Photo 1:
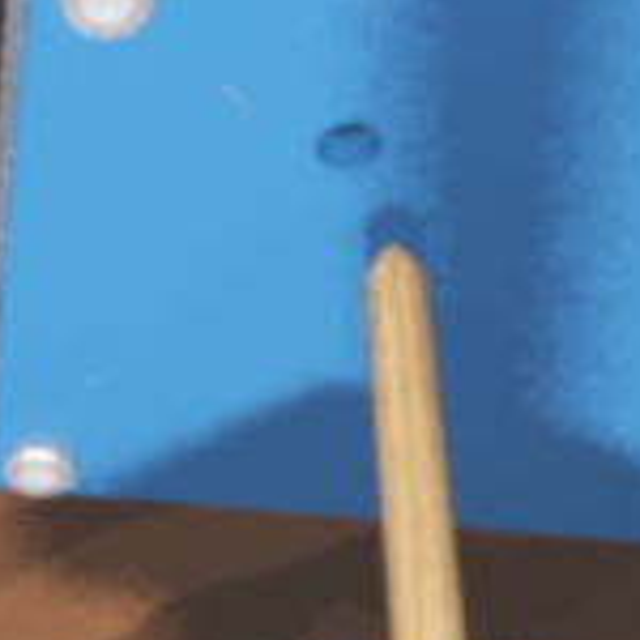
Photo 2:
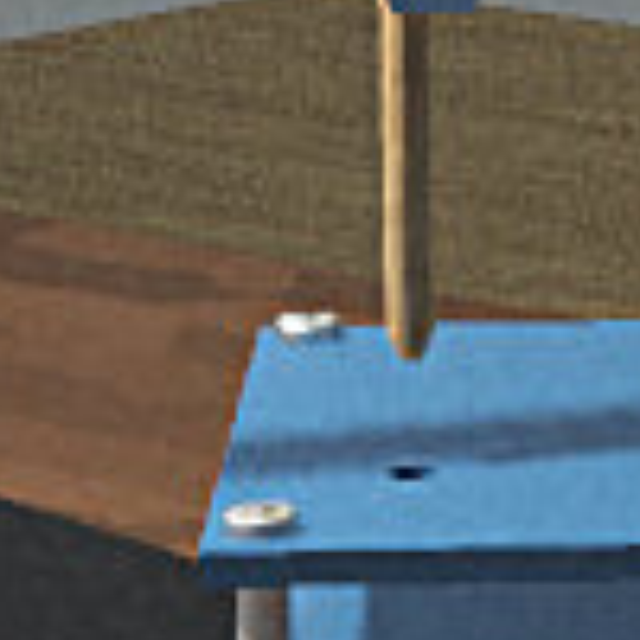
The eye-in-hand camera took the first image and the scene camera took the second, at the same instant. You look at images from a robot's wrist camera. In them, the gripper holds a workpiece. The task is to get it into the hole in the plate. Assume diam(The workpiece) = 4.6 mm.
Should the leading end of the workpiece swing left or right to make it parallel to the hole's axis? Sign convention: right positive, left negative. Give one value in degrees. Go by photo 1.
2.0

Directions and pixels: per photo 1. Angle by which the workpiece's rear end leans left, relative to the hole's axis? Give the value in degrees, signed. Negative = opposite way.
-2.0

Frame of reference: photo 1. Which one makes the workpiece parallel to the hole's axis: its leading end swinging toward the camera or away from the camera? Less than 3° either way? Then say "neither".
neither

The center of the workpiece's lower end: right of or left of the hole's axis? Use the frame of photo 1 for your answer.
Right
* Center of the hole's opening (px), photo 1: (348, 147)
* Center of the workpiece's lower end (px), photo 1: (391, 254)
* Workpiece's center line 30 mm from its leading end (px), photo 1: (423, 593)
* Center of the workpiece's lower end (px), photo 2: (411, 359)
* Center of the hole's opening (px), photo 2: (412, 472)
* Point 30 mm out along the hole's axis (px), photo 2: (404, 172)
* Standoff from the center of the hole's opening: 10.6 mm
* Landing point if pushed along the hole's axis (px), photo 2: (414, 464)
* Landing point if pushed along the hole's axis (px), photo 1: (387, 151)
